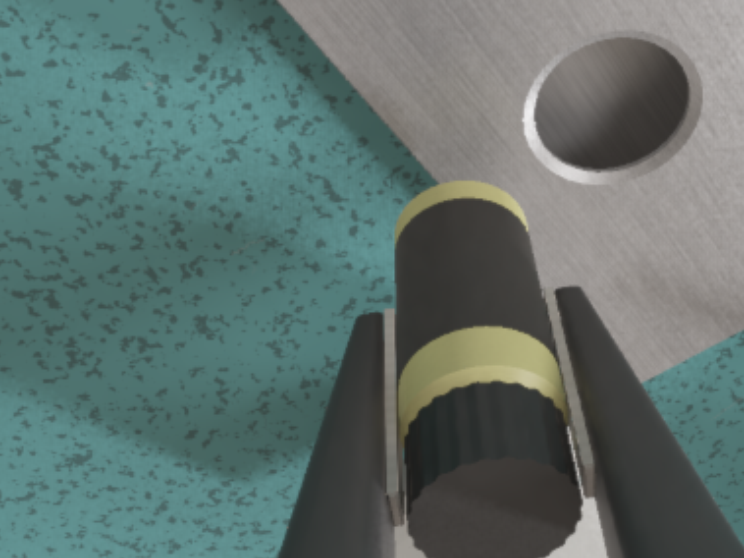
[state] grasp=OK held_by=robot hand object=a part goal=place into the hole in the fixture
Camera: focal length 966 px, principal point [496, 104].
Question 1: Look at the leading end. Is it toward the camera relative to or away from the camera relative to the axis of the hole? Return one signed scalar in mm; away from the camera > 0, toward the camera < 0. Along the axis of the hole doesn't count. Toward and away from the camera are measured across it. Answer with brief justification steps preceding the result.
Leading end at [460, 228], hole at [613, 111]
Gap along the axis ≈ 10.2 mm
Pushed straight in, it lands at [454, 192]
Its miss has a component of 34.7 px away from the camera
Scale that way ≈ 4.48 px/mm
Offset = 34.7 / 4.48 = 7.7 mm
So: +7.7

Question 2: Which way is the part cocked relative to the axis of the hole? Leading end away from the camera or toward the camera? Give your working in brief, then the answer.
If it were straight, the part would be seen about 40° from end-on
It's seen about 38° from end-on
Its tail end leans 40 - 38 = 2° toward the camera, so its leading end points away from the camera
So: Away

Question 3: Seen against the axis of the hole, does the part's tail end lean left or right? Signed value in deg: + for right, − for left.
-1

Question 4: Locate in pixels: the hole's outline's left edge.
[536, 133]

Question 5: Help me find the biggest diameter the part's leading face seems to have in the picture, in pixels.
108 px

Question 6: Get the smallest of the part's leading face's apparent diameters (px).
86 px

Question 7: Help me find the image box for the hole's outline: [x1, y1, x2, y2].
[535, 40, 691, 176]

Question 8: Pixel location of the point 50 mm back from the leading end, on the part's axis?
[489, 466]

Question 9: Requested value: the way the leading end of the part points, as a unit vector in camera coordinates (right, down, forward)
[-0.11, -0.50, 0.86]
